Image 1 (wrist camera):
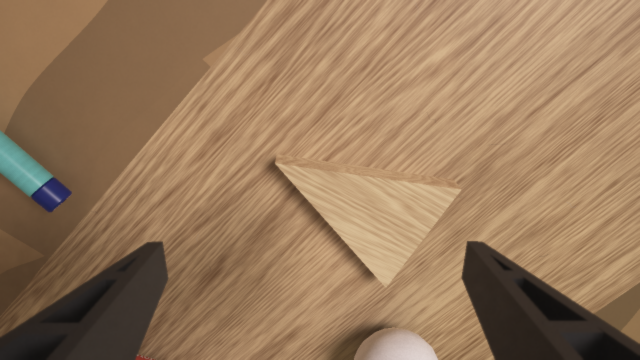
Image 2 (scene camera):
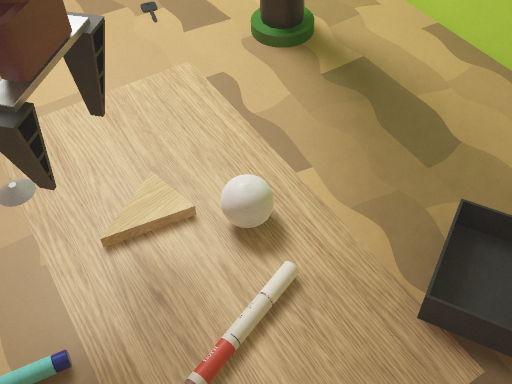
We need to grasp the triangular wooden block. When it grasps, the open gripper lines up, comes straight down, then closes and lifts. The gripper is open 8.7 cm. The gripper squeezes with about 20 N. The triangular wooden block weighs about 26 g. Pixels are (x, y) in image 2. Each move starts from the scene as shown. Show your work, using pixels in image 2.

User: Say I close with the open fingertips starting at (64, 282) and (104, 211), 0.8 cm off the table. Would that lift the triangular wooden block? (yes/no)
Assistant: Way in: clear.
Between the pads: nothing. They close 0.8 cm to the side of it.
Answer: no

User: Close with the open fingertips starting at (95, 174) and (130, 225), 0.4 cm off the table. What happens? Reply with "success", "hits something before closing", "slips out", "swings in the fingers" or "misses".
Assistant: Way in: a finger hits the triangular wooden block at (124, 225).
Answer: hits something before closing
